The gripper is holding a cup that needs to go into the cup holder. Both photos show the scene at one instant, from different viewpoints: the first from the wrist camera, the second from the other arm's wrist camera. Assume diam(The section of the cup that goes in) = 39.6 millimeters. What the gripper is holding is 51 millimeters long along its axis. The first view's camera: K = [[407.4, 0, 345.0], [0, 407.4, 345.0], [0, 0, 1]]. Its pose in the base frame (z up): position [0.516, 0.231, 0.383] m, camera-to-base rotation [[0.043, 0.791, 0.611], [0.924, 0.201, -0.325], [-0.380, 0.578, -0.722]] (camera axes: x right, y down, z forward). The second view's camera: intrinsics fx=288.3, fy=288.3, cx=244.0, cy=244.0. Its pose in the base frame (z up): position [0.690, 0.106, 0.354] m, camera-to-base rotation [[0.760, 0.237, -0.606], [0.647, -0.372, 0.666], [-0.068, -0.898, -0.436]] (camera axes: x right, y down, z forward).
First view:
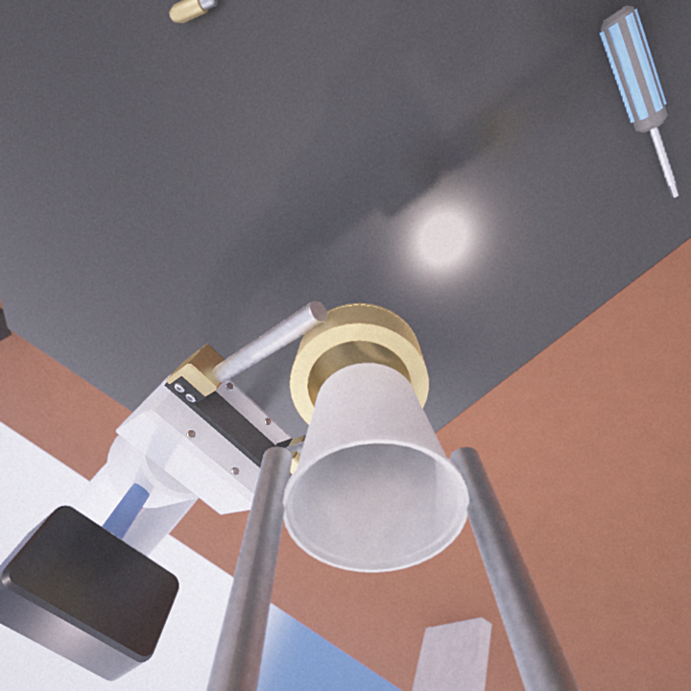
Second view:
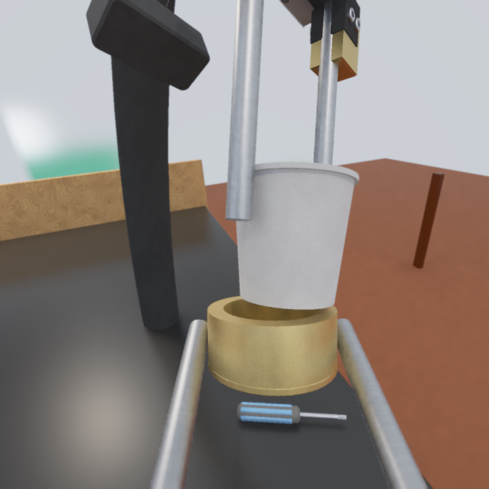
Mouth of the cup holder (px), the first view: (359, 387)
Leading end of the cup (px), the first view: (366, 406)
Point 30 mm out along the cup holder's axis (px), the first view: (358, 433)
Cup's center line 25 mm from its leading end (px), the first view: (370, 449)
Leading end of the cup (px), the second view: (286, 297)
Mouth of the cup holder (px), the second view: (271, 306)
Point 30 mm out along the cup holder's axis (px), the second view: (270, 238)
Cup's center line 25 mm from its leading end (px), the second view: (289, 239)
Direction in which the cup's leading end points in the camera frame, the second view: [-0.05, 1.00, 0.02]
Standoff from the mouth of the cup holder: 4 mm
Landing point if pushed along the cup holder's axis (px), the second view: (286, 307)
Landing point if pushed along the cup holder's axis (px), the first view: (366, 400)

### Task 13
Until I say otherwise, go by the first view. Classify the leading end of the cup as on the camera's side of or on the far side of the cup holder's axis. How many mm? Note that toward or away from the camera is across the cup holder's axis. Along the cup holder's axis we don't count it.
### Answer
6 mm to the far side

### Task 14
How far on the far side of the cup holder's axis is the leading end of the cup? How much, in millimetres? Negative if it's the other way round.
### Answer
6

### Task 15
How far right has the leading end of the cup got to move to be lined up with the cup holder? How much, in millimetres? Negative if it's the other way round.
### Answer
-3

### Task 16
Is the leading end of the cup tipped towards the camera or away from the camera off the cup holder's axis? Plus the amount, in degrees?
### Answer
3° towards

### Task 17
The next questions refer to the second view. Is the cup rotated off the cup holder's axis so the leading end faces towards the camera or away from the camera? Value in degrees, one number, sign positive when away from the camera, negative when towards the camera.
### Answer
-1

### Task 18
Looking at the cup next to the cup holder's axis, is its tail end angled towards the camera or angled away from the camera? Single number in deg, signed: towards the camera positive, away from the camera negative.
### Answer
-1
